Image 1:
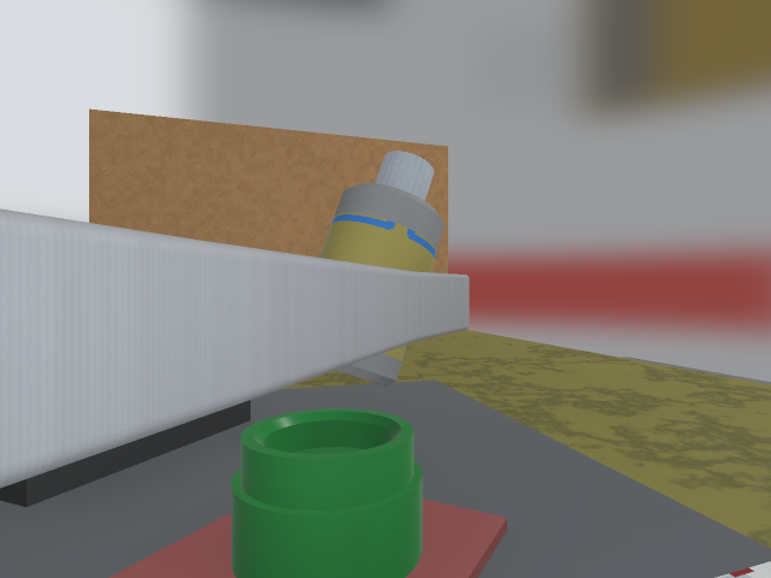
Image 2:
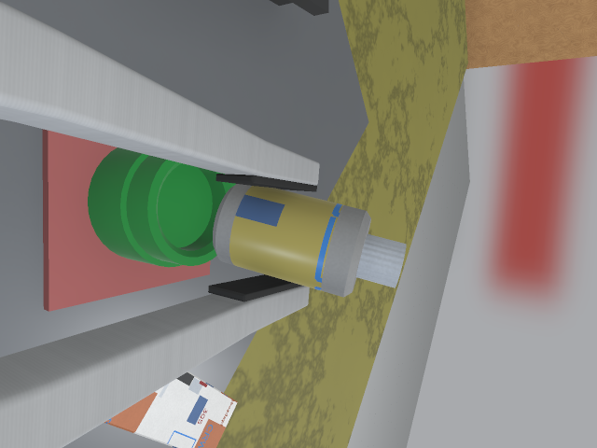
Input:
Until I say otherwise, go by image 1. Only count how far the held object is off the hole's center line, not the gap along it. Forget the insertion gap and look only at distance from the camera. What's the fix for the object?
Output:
Move it away from the camera.

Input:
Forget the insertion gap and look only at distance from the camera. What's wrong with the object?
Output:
Too close to the camera.

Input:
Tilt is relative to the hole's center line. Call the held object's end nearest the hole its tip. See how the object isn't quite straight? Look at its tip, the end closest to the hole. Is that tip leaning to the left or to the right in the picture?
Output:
Left

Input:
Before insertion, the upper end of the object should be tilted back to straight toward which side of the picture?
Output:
Left

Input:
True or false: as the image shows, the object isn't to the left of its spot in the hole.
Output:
True

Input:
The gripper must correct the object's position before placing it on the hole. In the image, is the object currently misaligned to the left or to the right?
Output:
To the right

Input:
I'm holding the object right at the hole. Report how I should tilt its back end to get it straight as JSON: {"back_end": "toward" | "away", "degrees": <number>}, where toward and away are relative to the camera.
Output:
{"back_end": "toward", "degrees": 9.6}

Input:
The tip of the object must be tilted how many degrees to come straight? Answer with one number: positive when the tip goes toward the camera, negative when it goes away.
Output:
-9.6°
